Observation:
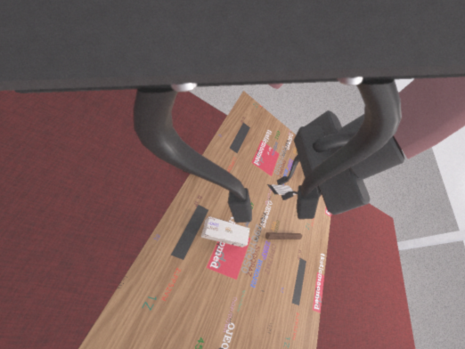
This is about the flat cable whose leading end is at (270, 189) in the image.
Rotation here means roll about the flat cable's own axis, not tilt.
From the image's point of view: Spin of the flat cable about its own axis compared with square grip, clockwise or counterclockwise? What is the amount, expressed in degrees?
23° counterclockwise
